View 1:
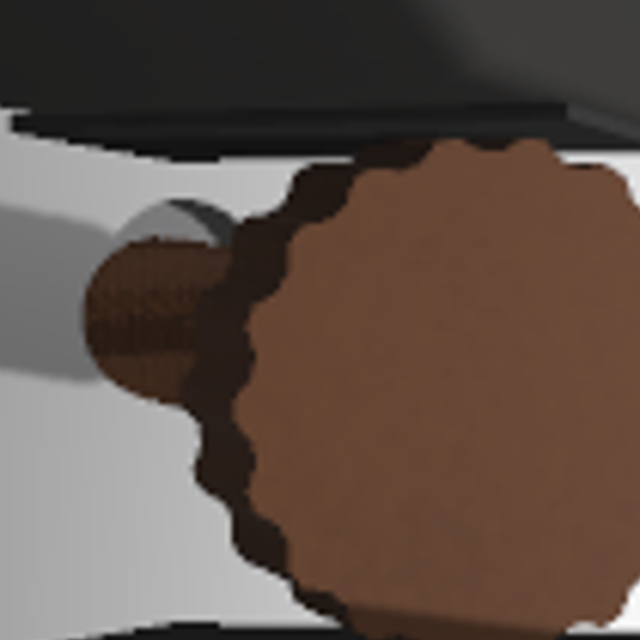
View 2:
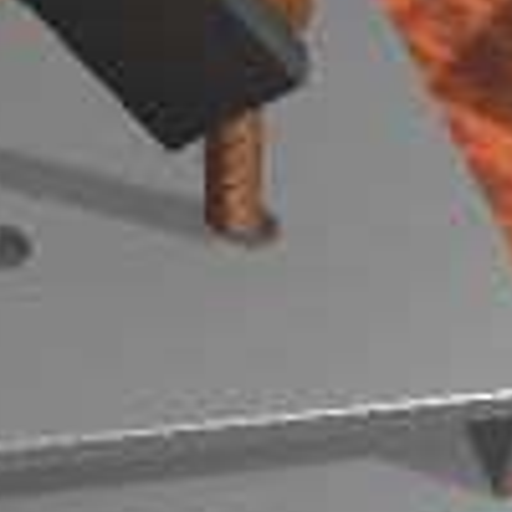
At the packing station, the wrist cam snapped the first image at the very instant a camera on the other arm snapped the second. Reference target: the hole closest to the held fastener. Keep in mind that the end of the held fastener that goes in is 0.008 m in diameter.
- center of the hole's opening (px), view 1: (184, 289)
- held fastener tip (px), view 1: (159, 317)
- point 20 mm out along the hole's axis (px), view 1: (361, 285)
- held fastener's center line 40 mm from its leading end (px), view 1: (454, 392)
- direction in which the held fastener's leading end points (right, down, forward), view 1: [-0.32, -0.09, 0.94]
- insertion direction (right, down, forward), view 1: [-0.43, -0.02, 0.90]
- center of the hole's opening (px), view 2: (247, 225)
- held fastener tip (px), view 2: (232, 216)
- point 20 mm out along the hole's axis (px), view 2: (266, 113)
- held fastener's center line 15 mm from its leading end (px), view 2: (233, 136)
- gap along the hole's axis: 2.4 mm
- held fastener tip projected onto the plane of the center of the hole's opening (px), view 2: (230, 229)
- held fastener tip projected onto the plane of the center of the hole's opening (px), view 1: (140, 317)
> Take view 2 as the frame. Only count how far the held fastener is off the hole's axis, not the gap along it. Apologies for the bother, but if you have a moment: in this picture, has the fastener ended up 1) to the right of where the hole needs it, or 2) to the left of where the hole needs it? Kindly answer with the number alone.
2
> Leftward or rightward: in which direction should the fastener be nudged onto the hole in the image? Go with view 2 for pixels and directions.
Rightward
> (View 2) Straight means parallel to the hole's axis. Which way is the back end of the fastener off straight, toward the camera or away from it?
Toward the camera, by 4°.
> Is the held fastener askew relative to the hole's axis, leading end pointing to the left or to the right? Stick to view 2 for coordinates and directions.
right
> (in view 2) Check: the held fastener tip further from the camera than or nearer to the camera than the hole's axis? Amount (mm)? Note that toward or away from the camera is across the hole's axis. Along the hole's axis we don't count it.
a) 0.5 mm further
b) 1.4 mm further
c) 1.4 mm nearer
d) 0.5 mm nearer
c
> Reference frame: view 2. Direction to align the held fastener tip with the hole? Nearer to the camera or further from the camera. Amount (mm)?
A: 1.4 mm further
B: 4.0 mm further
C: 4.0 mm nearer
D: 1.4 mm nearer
A
